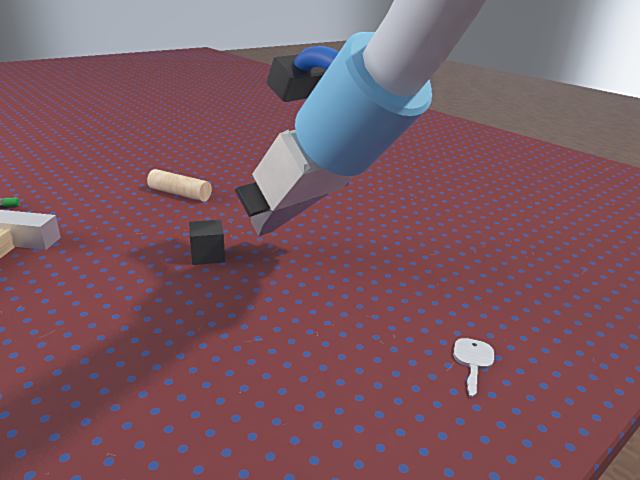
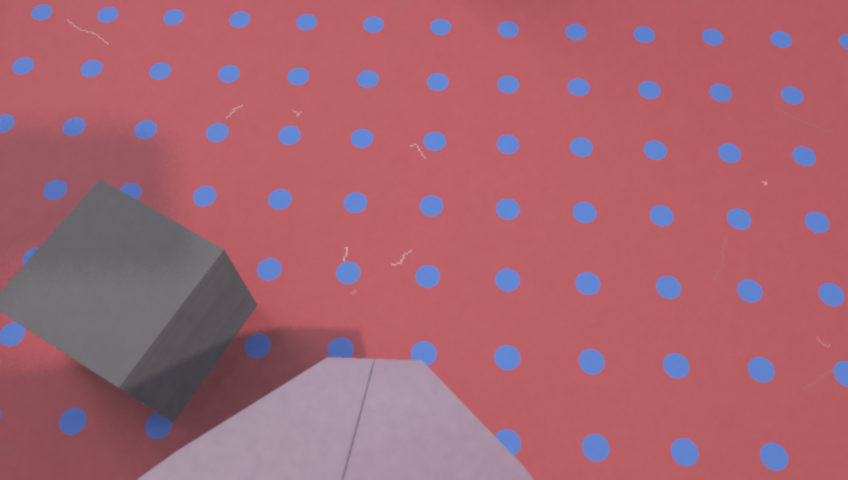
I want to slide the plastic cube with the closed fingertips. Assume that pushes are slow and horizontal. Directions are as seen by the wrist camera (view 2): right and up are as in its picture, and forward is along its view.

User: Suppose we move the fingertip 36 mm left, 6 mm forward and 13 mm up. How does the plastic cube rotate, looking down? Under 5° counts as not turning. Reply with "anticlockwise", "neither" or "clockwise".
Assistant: neither

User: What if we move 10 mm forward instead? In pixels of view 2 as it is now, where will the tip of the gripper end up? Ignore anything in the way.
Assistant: [378, 385]

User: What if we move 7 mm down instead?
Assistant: [374, 437]

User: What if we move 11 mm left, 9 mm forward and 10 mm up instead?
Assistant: [316, 332]
